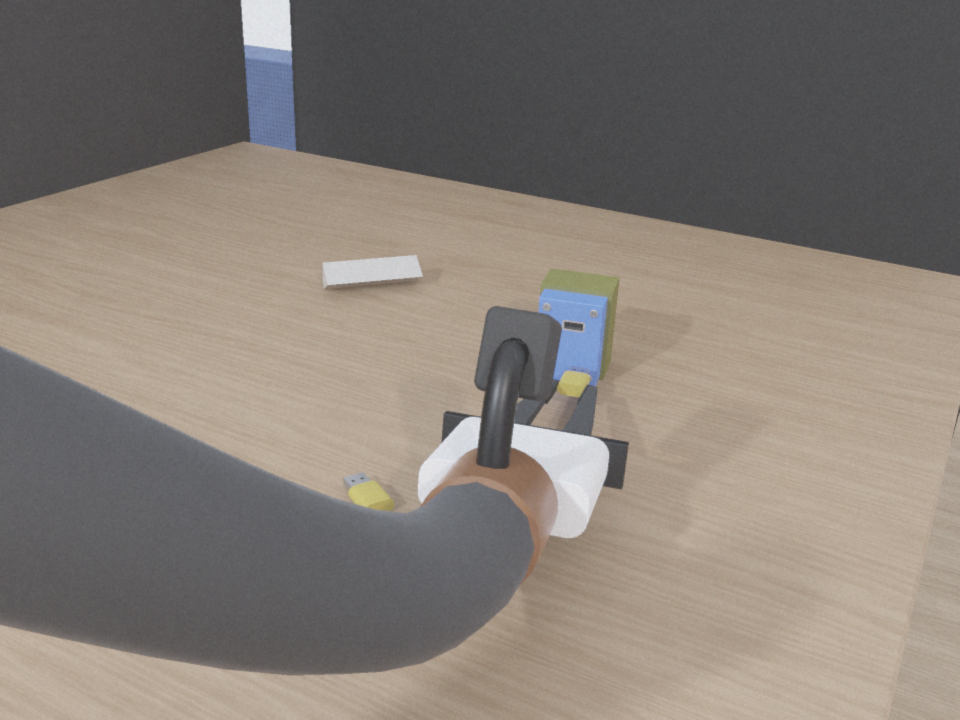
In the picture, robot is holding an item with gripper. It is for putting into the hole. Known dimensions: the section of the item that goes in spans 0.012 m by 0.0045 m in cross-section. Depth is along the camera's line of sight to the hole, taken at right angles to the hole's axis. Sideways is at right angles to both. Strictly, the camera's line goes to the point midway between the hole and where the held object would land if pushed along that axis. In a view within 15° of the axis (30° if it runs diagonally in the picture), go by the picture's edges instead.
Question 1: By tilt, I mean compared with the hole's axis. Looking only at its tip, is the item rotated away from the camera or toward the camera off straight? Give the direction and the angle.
Away from the camera, 3°

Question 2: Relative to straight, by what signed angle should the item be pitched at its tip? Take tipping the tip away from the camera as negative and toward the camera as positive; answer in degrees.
+3°

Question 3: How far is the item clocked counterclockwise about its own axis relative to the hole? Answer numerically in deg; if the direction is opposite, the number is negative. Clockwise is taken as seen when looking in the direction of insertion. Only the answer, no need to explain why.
0

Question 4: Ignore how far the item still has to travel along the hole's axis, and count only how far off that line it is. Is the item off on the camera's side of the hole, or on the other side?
the other side

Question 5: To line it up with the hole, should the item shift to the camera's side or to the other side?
the camera's side

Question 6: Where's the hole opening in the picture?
(573, 326)

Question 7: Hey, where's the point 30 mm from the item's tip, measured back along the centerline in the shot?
(571, 388)

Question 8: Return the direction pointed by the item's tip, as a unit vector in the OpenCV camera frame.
[0.26, -0.37, 0.89]

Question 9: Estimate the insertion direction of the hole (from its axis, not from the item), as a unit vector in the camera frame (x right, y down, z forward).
[0.27, -0.41, 0.87]

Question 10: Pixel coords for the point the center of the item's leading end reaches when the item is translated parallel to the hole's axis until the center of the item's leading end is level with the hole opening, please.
(581, 365)

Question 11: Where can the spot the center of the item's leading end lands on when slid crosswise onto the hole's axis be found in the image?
(571, 330)

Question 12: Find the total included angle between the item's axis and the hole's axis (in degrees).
3°
